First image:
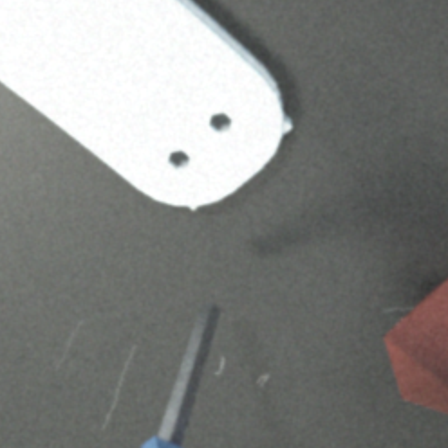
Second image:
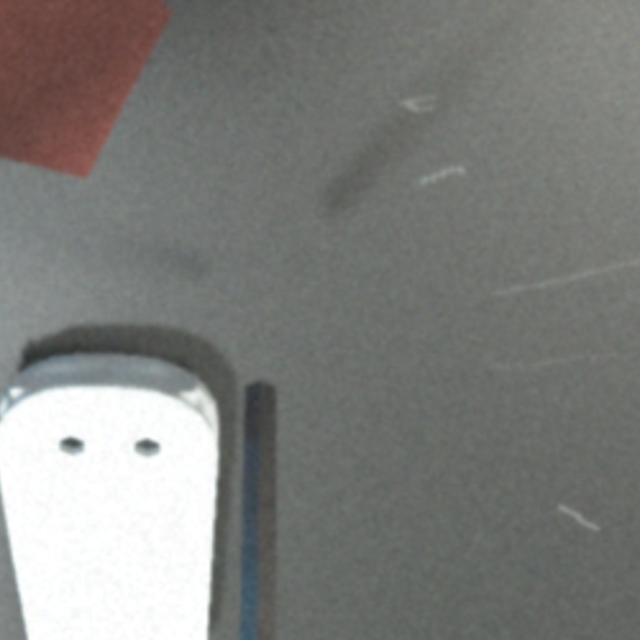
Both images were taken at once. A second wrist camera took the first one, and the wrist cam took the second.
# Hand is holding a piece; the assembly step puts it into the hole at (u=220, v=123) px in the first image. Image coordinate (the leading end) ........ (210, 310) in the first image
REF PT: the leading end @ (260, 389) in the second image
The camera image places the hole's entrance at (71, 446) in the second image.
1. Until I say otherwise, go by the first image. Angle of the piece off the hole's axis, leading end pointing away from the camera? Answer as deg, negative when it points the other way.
+5
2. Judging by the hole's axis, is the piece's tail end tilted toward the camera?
yes
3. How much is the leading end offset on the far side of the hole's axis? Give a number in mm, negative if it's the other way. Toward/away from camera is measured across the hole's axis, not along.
+35
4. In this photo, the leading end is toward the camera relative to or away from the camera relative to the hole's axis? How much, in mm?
away, 35 mm
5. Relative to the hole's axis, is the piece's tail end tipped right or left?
left
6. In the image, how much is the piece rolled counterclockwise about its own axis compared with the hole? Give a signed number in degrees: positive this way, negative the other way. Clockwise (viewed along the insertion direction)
+4
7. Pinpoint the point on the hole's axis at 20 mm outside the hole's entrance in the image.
(214, 170)
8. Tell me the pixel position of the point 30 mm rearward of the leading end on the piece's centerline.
(181, 403)
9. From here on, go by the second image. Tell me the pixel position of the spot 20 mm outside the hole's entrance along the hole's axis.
(57, 552)
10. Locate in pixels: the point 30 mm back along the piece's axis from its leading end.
(258, 601)
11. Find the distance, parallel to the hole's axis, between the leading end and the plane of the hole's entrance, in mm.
11 mm
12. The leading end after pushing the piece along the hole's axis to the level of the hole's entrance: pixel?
(259, 331)
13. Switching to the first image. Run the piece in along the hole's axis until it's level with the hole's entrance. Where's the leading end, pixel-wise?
(213, 278)
